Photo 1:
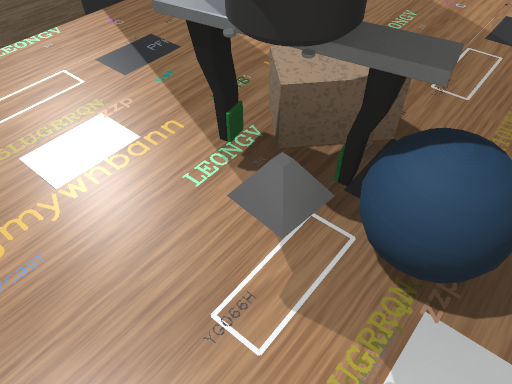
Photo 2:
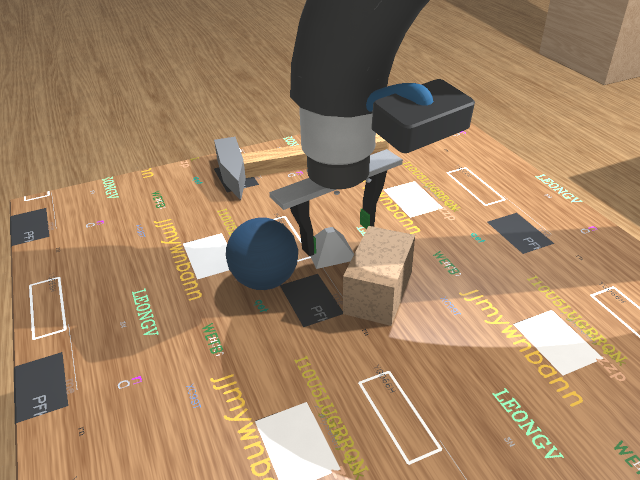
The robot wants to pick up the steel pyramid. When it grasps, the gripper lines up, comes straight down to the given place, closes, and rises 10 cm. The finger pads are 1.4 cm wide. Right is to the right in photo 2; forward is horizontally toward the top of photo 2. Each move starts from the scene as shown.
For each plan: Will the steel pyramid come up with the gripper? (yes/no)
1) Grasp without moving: no
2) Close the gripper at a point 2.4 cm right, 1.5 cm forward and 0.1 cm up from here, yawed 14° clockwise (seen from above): no
